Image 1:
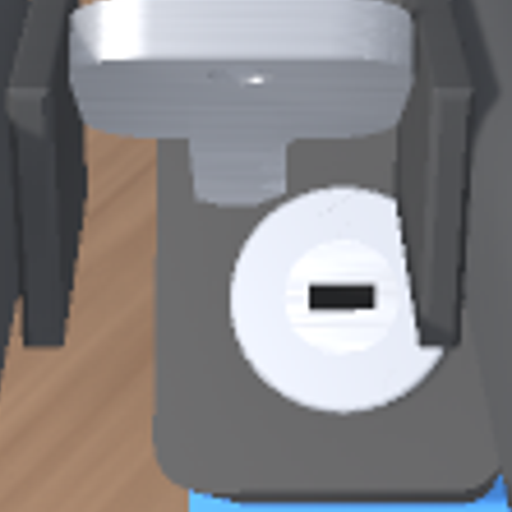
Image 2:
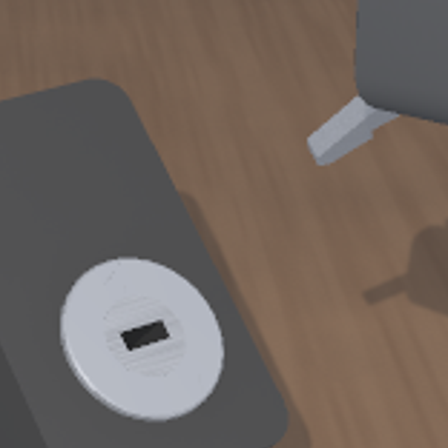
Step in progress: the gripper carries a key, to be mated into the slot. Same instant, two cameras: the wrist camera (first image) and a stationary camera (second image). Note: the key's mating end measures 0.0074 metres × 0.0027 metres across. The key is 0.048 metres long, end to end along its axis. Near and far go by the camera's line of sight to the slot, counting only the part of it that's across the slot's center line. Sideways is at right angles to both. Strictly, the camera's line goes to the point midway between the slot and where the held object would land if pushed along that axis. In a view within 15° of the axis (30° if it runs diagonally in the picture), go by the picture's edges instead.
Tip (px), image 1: (240, 190)
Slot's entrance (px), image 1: (341, 296)
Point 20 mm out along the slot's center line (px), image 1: (327, 269)
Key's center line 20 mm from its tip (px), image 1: (240, 135)
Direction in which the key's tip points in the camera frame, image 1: [0.00, 0.27, 0.96]
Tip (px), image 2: (319, 155)
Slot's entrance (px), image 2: (145, 335)
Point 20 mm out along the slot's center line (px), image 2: (201, 282)
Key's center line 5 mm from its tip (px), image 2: (343, 135)
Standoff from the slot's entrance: 61.6 mm
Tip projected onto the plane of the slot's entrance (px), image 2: (123, 341)
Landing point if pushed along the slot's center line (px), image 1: (308, 296)
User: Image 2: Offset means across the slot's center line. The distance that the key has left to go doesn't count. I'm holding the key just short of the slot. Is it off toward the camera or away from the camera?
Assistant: It's off toward the camera.
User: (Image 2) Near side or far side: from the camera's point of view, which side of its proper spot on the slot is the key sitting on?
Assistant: Near side
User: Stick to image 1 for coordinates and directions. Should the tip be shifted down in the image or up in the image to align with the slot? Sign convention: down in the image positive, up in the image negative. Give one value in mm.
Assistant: 0.1
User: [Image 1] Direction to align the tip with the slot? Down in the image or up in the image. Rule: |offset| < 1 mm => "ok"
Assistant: ok
